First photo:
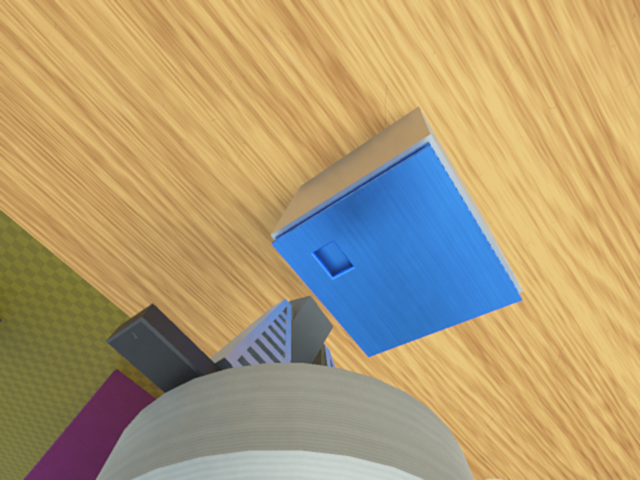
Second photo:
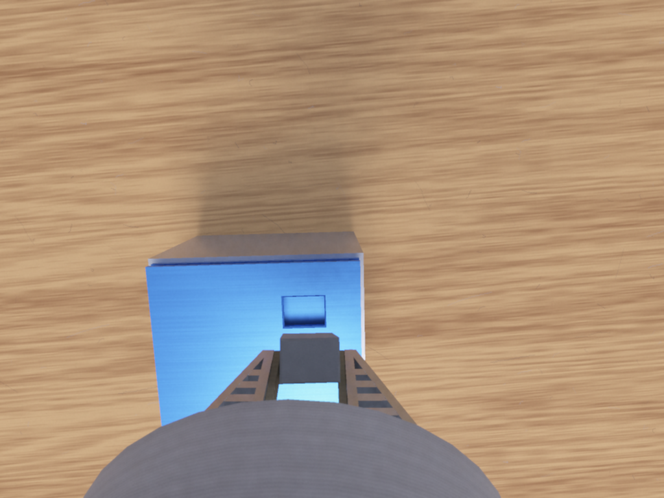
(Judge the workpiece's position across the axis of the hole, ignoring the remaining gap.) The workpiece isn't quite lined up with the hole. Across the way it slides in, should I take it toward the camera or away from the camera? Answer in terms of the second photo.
away
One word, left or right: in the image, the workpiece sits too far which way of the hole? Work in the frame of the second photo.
right
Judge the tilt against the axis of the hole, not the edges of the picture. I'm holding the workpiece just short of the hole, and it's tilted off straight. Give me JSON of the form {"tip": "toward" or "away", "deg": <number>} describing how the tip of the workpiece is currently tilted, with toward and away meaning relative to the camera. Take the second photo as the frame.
{"tip": "away", "deg": 18}
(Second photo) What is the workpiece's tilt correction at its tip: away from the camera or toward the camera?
The tip needs 18° toward the camera.
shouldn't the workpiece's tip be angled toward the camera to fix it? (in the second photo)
yes
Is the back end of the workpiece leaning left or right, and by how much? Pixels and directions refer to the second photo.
Right, 2°
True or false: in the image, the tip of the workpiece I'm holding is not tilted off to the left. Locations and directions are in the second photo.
False
